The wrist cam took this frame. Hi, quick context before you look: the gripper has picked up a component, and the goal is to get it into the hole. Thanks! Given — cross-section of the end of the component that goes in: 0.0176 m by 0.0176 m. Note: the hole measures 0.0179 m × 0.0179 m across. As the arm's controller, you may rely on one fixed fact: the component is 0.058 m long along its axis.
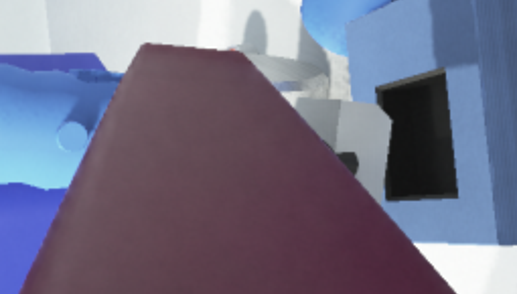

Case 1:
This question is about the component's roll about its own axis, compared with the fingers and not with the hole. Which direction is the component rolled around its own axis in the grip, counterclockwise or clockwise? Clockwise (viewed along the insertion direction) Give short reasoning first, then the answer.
Across its tip, its midline runs from (356,208) to (368,118)
Square in the fingers, that would run from (348,201) to (377,123)
So it's rolled about 26° counterclockwise
Final answer: counterclockwise
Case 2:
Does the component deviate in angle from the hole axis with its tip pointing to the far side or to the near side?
near side
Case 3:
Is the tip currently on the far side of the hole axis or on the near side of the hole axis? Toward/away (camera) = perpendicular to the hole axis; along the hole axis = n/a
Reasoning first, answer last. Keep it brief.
Tip at (362,163), hole at (413,138)
Gap along the axis ≈ 10.9 mm
Pushed straight in, it lands at (426,160)
Its miss has a component of 11.1 px to the near side
Scale that way ≈ 3.8 px/mm
Offset = 11.1 / 3.8 = 2.9 mm
Final answer: near side
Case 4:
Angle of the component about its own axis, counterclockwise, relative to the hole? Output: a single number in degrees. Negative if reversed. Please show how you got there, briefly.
Across its tip, its midline runs from (356,208) to (368,118)
Matched to the hole, that would run from (360,209) to (364,118)
So it's rolled about 10° clockwise
Final answer: -10
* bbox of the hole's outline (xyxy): [377, 72, 455, 197]
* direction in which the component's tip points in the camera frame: [0.97, 0.11, 0.23]
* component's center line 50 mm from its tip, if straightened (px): (29,182)
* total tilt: 9°
